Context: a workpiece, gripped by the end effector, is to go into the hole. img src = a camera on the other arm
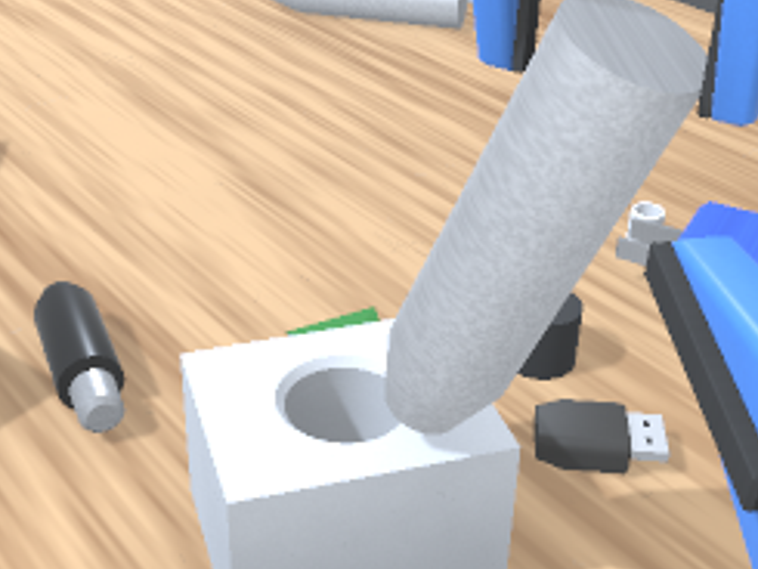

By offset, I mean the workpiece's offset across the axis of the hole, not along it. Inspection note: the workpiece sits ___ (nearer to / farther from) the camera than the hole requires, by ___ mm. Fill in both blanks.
Nearer to, 9.4 mm
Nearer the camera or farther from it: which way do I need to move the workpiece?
Farther from it.
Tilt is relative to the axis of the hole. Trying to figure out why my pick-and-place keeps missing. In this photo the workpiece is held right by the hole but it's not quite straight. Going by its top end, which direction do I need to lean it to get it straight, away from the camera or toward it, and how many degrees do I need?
Away from the camera, 11°
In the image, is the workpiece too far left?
No
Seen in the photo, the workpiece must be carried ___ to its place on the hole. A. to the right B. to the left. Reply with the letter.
B
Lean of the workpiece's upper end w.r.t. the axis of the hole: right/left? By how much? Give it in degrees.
right, 18°
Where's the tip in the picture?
[422, 402]
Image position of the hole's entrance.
[344, 397]
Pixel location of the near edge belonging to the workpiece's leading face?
[419, 432]
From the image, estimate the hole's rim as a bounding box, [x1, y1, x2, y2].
[284, 360, 405, 436]
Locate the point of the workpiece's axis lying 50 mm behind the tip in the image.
[529, 220]
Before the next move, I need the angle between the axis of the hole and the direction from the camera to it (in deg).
52°
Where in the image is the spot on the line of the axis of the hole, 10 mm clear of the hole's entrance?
[345, 357]
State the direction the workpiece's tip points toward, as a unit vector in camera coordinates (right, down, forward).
[-0.28, 0.69, 0.67]
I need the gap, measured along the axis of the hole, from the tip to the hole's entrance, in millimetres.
7.0 mm
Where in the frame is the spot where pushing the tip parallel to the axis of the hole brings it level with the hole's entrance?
[420, 429]
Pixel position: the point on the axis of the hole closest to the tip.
[345, 369]
